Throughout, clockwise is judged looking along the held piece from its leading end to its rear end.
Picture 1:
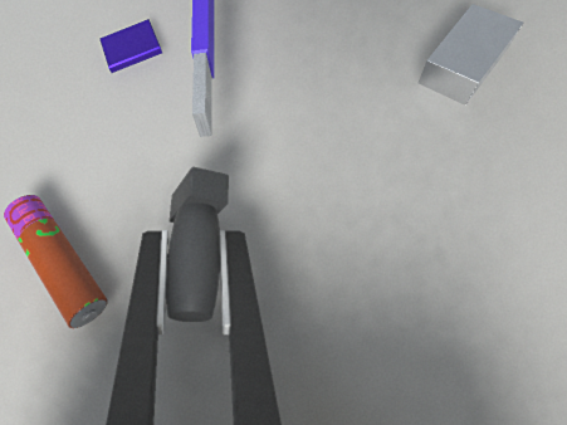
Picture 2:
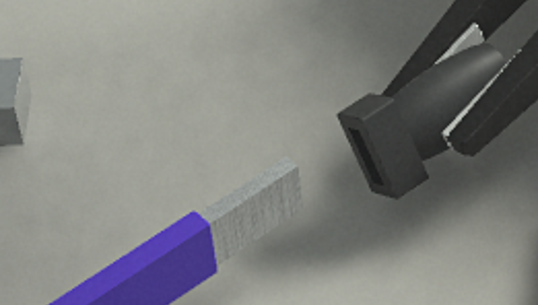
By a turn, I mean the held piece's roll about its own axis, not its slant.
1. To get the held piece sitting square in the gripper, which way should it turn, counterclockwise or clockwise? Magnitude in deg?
19 degrees clockwise
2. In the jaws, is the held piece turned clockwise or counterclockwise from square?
Counterclockwise
